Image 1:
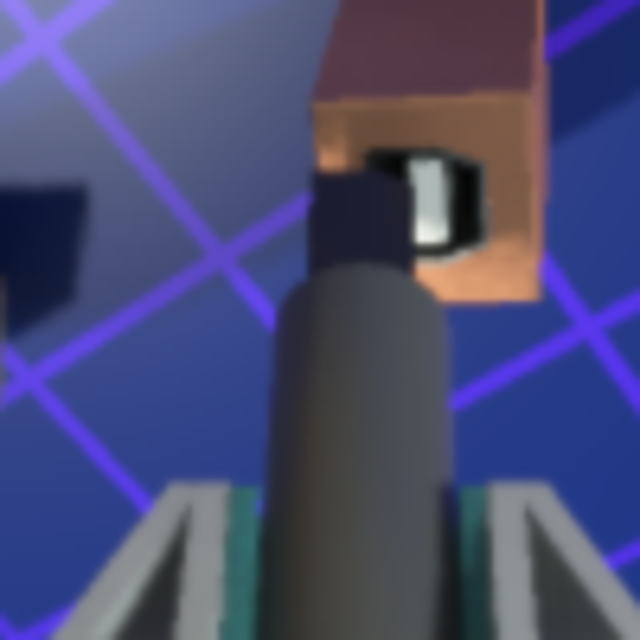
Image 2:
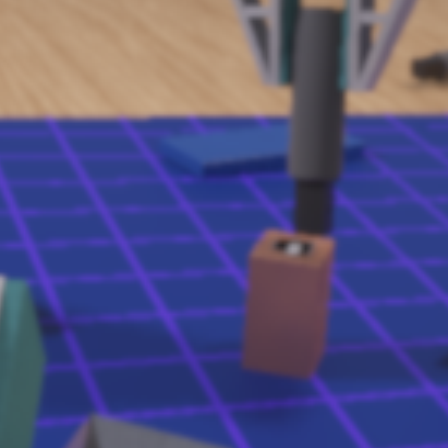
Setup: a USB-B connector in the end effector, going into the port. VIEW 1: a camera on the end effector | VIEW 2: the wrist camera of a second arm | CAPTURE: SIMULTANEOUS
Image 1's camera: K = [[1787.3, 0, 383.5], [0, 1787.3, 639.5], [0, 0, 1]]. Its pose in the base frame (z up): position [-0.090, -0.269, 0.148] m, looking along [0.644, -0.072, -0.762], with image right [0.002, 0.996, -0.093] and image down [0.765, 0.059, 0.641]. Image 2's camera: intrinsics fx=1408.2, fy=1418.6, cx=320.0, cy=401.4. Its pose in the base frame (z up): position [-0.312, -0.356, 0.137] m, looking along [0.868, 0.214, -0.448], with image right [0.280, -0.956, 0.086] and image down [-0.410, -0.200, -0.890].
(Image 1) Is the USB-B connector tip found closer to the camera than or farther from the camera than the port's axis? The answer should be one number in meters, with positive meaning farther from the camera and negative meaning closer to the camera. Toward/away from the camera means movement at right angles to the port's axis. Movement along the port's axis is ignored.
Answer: -0.0005
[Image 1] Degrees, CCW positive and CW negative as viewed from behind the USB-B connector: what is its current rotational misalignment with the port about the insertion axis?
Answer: -6°
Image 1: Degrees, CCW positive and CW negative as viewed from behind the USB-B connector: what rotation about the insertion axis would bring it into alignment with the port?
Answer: 6°
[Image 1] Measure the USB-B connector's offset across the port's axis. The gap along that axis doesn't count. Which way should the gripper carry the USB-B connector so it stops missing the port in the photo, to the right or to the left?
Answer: It should carry it to the right.
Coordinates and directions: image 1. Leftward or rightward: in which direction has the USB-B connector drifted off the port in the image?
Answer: Leftward
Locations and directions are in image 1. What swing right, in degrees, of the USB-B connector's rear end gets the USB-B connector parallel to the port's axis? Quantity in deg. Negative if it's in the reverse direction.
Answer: -7
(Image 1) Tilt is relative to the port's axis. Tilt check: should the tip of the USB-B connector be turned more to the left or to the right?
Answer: right
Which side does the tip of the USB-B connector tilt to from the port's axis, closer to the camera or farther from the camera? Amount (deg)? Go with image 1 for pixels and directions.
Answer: Closer, 10°
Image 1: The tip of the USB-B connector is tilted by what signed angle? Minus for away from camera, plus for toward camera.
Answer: +10°
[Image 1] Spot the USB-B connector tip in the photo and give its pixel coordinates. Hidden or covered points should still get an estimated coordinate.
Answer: (363, 214)
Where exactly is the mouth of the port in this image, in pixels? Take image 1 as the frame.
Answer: (428, 207)
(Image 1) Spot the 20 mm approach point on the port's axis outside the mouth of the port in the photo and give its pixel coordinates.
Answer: (405, 348)
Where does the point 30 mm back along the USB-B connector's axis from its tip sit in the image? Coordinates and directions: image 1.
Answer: (359, 524)
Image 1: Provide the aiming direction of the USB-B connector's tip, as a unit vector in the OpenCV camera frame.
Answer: [0.00, -0.78, 0.63]
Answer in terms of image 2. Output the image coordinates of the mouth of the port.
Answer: (293, 246)
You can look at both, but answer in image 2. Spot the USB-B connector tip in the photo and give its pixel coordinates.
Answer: (311, 234)
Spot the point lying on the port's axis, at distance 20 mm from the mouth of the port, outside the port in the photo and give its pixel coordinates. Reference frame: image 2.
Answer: (300, 158)
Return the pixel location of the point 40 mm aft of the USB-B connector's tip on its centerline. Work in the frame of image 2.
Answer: (321, 44)
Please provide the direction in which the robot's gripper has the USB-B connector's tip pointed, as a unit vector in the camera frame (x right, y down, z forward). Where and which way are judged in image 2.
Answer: [-0.05, 0.97, 0.25]
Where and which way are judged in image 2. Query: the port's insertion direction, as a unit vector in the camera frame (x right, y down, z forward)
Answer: [-0.09, 0.89, 0.45]
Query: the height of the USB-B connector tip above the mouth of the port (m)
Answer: 0.0040 m
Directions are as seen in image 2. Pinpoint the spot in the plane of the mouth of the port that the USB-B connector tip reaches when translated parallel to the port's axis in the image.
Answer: (310, 251)
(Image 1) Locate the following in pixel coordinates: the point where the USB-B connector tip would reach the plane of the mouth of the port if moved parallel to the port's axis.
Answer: (368, 189)
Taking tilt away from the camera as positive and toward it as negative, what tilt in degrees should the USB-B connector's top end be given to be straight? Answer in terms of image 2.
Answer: -12°
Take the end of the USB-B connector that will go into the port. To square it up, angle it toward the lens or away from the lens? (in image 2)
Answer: Away from the lens
